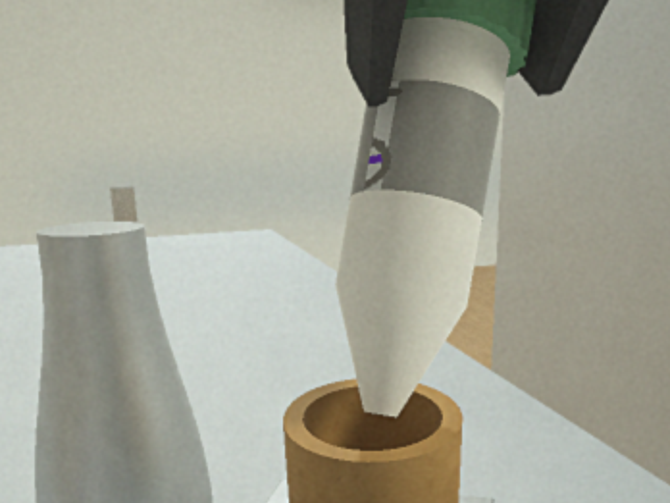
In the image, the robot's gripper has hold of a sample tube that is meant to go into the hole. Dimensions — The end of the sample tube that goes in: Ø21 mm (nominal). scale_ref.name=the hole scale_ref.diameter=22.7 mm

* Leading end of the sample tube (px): x=380, y=414
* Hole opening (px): x=372, y=415
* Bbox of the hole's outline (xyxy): [302, 385, 442, 450]
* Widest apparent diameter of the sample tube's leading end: 33 px
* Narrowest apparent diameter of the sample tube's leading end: 1 px
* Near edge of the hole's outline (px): x=372, y=450
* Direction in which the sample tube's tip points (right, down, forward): [-0.17, 0.99, 0.01]
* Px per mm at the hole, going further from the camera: 2.9
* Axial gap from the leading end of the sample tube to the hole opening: 0.0018 m
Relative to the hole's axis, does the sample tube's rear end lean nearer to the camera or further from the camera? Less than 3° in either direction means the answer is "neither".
Further
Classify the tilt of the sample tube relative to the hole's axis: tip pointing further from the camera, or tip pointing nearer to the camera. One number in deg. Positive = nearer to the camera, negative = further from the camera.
27
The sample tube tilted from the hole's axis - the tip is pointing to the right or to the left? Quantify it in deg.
10° left
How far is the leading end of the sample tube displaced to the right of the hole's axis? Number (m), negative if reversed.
0.0013
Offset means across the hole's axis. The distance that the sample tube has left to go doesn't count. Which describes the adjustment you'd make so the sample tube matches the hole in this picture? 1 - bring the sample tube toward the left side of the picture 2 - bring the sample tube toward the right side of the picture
1
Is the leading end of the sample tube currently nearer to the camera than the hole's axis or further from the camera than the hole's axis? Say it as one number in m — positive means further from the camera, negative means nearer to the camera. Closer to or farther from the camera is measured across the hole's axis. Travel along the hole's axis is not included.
-0.0030
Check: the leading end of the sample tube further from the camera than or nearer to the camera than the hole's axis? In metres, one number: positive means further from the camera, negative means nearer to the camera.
-0.0030
